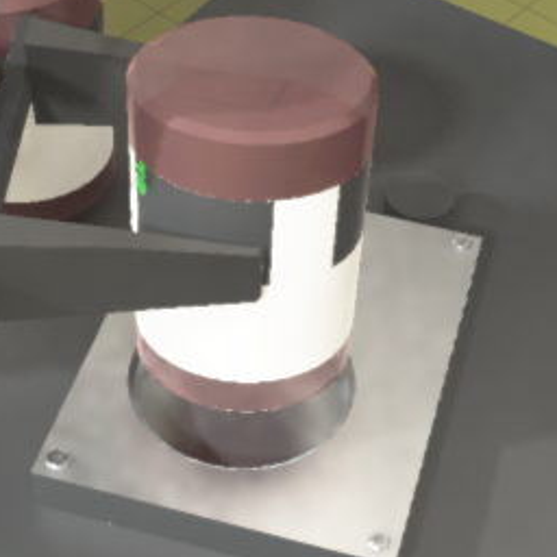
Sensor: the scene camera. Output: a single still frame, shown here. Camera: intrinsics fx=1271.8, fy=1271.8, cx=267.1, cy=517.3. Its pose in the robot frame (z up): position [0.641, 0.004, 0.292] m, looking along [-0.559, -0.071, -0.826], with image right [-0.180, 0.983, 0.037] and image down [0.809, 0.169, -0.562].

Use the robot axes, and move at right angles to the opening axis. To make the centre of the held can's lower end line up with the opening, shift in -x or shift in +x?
+x
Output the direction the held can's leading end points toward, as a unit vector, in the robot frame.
[0.16, 0.02, -0.99]
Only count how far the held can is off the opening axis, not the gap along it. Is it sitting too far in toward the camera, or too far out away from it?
Too far out away from it
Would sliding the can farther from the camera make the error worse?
Yes
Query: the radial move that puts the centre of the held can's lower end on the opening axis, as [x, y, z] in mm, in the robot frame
[1.6, 0.2, 0.0]
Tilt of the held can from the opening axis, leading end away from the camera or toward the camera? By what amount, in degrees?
toward, 9 deg
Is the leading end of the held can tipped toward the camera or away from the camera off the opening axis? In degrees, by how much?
toward, 9 deg
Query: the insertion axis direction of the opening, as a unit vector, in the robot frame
[0.00, 0.00, -1.00]
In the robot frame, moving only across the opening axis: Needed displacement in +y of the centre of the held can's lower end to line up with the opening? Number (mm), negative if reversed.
+0.2
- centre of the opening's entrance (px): (241, 378)
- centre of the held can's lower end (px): (243, 346)
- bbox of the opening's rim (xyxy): [134, 300, 347, 463]
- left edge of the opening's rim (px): (134, 374)
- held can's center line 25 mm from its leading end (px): (245, 271)
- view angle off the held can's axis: 51 deg
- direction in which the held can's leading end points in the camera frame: [-0.04, 0.68, 0.73]
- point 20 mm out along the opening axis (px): (243, 330)
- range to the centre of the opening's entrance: 36.4 cm
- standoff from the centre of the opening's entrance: 11.8 mm
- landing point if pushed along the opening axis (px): (242, 374)
